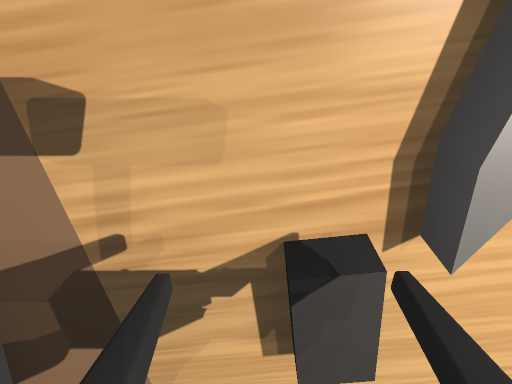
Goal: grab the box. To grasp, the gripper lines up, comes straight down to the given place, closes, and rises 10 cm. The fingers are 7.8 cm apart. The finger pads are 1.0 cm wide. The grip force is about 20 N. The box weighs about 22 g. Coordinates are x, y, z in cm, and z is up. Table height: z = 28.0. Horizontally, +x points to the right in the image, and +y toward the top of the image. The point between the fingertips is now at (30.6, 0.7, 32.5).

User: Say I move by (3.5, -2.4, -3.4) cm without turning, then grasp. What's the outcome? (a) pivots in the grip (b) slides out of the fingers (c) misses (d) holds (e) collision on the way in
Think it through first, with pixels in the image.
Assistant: Open fingertips: (265, 266) and (426, 265)
Their height above the table: 1.1 cm
Way in: clear.
The fingers overlap it by 1.6 cm from their tips.
Width at the pads: 4.1 cm
Once gripped, the pads press on it head-on.
Weight: about 22 g
Center of mass: (330, 313), 3.1 cm horizontally from the middle of where it's gripped
The pads can hold that.
Answer: d

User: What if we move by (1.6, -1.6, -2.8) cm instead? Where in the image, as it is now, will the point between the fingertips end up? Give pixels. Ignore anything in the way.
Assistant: (310, 262)

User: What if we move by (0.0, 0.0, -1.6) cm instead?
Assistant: (278, 250)

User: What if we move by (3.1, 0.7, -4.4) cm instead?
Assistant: (341, 201)

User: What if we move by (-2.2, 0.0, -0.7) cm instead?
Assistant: (222, 268)

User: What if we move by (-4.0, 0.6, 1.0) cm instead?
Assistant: (157, 291)

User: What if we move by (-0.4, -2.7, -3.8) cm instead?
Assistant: (266, 265)
